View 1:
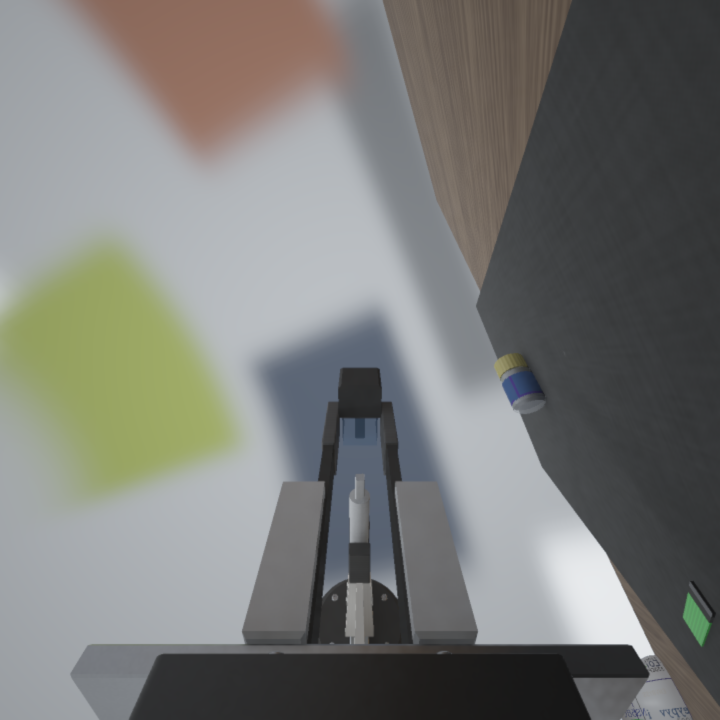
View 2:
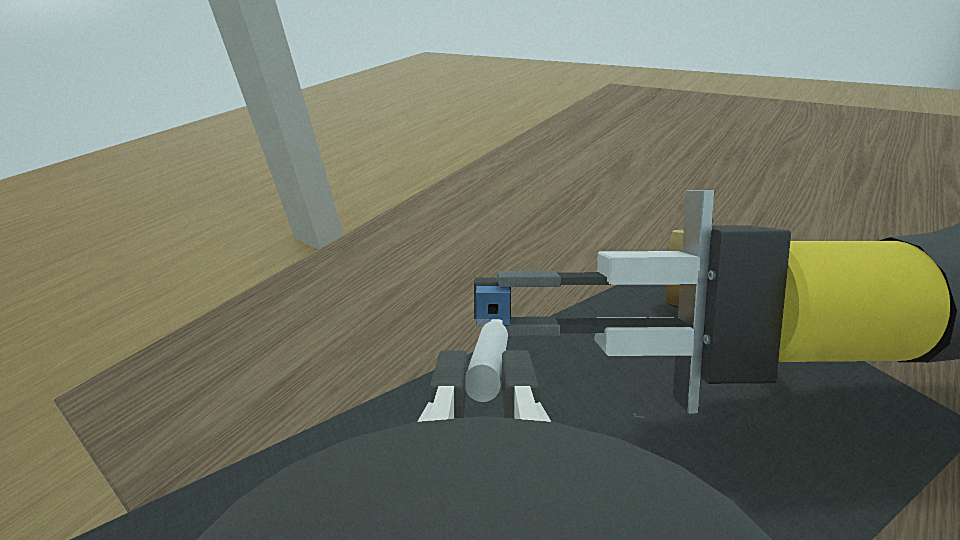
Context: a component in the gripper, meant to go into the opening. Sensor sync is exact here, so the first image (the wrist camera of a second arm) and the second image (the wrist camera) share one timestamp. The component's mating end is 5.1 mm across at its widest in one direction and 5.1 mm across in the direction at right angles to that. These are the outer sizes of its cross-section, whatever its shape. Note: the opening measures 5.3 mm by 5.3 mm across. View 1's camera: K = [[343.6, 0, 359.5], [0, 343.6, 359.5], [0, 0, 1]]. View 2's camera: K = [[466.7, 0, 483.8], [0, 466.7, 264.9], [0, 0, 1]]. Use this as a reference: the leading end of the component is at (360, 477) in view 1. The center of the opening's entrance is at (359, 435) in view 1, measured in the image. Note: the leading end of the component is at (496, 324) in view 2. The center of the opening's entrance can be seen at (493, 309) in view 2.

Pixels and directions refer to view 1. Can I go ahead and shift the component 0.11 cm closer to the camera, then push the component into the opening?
No. That move goes the wrong way. Swing the component's rear end 5° closer to the camera, pivoting on its tip. Roll it 3° counterclockwise, as seen from its rear end. Move the component 0.11 cm farther from the camera. Then push it straight in.
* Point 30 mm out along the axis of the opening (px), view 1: (359, 477)
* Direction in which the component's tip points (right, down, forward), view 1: [0.01, -0.85, -0.52]
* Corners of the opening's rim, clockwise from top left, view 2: (487, 304), (498, 304), (498, 314), (487, 314)
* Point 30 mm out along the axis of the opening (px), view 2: (494, 325)
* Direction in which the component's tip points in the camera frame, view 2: [0.09, -0.14, 0.99]
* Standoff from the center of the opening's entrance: 2.89 cm
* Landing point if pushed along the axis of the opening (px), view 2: (495, 309)
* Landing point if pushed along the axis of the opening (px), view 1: (360, 436)
